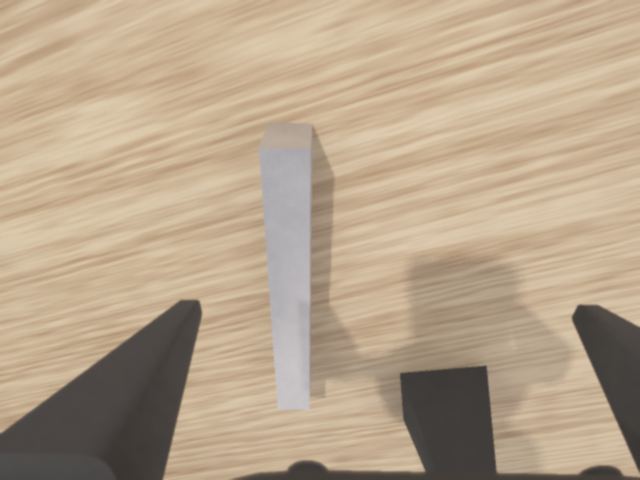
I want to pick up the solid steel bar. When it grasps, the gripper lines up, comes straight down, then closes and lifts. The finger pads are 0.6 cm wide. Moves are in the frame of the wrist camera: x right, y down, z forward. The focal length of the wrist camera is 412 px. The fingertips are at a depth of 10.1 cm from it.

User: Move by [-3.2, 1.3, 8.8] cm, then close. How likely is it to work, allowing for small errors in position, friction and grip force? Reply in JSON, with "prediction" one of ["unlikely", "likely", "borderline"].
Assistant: {"prediction": "borderline"}

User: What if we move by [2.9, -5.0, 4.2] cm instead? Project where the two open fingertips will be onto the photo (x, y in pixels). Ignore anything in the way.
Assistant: [318, 143] and [582, 145]

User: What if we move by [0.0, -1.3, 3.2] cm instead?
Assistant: [229, 249] and [512, 252]
